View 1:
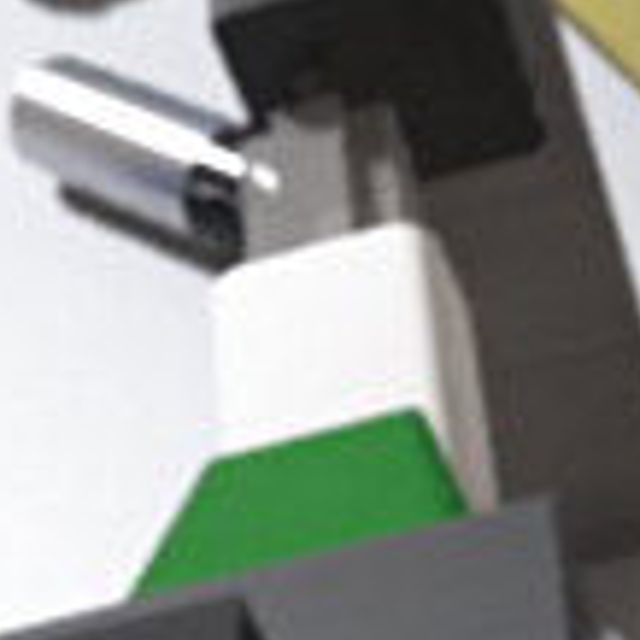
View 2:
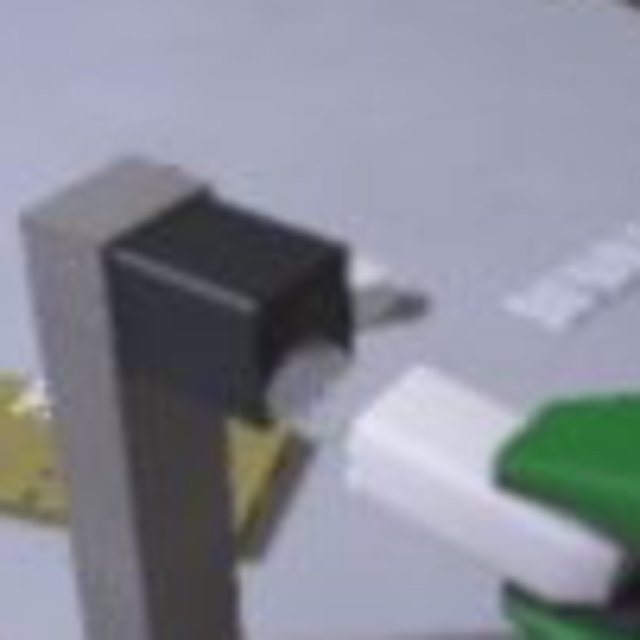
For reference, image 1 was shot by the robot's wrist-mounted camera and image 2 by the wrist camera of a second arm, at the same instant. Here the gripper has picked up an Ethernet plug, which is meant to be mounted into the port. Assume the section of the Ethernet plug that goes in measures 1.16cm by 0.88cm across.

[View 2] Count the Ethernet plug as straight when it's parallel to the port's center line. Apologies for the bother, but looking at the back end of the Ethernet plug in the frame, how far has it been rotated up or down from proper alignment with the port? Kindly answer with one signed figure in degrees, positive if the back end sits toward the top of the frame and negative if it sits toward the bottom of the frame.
-4°
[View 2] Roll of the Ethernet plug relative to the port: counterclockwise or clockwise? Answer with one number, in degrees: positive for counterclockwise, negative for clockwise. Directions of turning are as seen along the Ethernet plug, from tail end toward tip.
+1
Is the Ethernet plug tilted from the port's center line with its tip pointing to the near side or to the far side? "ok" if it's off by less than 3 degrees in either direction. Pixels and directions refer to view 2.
near side
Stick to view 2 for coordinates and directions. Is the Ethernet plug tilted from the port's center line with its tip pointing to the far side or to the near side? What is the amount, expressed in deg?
near side, 4 degrees
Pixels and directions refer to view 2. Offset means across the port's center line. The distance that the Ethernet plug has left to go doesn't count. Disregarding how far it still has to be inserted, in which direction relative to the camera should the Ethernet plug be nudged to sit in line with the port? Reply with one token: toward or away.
away
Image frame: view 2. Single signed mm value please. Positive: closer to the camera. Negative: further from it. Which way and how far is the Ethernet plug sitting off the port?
2.6
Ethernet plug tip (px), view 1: (325, 148)
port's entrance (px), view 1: (383, 89)
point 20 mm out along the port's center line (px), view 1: (400, 269)
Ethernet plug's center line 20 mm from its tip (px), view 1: (348, 352)
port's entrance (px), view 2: (308, 339)
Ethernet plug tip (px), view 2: (296, 376)
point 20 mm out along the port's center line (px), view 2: (428, 388)
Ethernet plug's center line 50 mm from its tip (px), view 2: (617, 550)
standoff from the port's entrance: 2.2 mm
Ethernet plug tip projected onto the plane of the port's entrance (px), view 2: (284, 371)
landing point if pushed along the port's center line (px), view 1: (324, 130)
